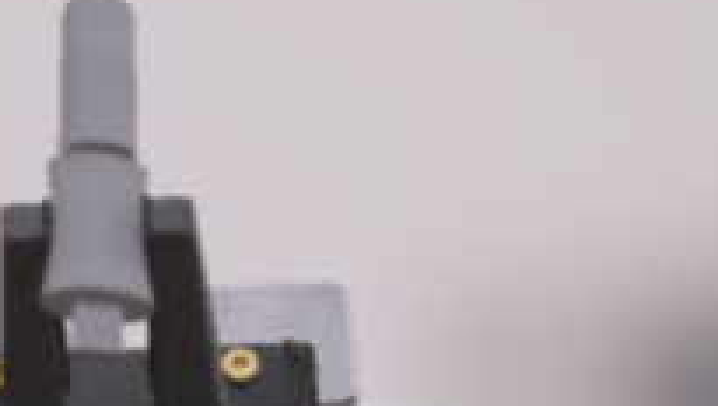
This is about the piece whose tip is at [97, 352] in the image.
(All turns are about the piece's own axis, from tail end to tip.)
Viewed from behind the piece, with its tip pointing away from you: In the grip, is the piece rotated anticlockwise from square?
yes

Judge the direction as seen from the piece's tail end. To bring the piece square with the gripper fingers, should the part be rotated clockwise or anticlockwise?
clockwise

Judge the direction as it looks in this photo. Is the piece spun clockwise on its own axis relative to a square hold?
yes

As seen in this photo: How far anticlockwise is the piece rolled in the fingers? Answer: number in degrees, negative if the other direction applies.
-10.2
